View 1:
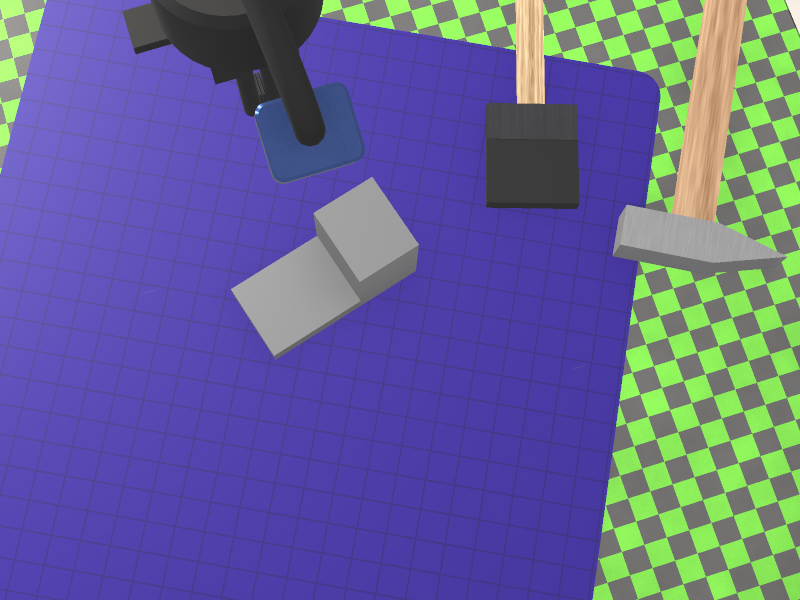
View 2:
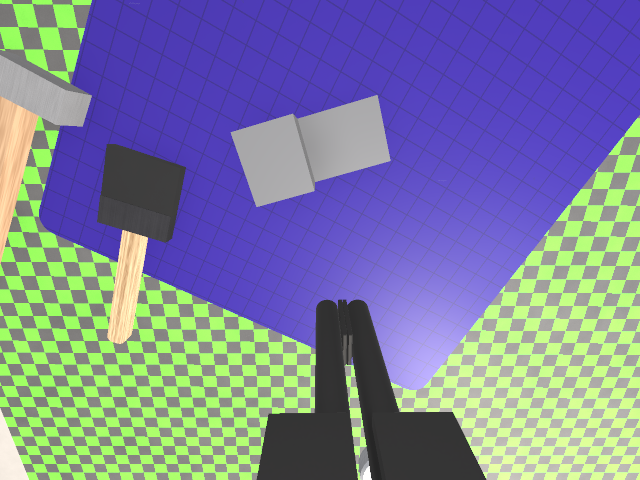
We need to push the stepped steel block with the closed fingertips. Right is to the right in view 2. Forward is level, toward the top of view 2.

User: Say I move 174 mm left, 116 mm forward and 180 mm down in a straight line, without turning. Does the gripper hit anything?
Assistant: Yes.
